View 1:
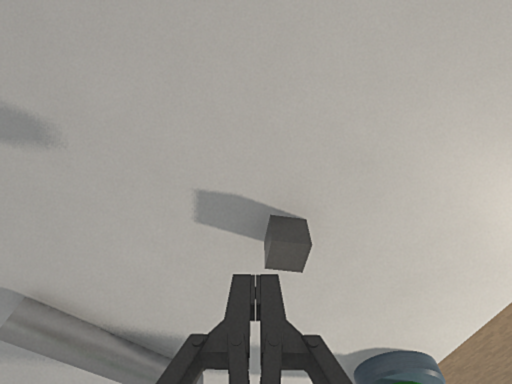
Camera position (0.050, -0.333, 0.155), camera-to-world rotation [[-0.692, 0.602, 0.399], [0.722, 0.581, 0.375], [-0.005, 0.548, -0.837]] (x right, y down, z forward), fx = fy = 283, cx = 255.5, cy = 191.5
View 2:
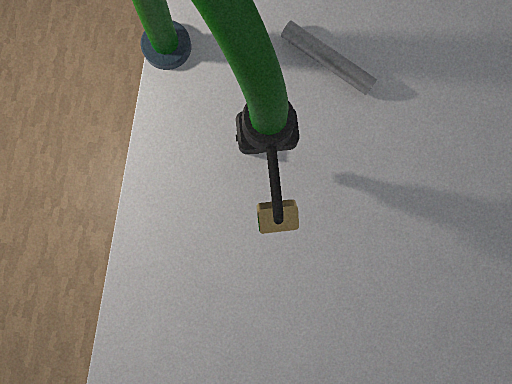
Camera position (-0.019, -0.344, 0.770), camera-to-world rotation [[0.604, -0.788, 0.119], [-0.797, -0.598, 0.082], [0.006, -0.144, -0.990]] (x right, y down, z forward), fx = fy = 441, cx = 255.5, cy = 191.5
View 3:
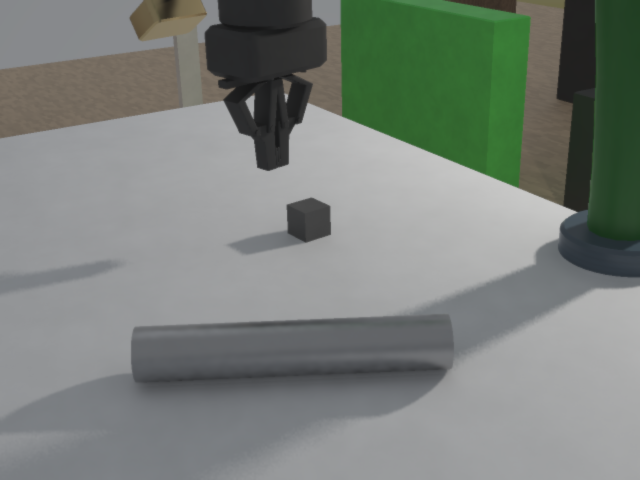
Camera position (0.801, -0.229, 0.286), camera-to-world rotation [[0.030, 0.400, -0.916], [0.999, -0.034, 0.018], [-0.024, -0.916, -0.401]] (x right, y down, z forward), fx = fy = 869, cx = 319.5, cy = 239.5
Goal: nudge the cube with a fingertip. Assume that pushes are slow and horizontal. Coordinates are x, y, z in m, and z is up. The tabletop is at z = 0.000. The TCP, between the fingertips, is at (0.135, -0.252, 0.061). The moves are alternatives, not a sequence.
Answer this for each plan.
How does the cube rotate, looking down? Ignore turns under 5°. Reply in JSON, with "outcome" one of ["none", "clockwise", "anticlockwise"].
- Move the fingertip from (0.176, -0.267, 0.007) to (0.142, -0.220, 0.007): {"outcome": "anticlockwise"}
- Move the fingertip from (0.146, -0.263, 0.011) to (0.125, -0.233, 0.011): {"outcome": "clockwise"}
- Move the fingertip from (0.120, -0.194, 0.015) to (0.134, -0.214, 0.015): {"outcome": "clockwise"}
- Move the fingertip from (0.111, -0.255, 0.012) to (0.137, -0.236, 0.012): {"outcome": "anticlockwise"}
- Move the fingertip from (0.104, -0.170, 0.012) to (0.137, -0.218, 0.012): {"outcome": "clockwise"}
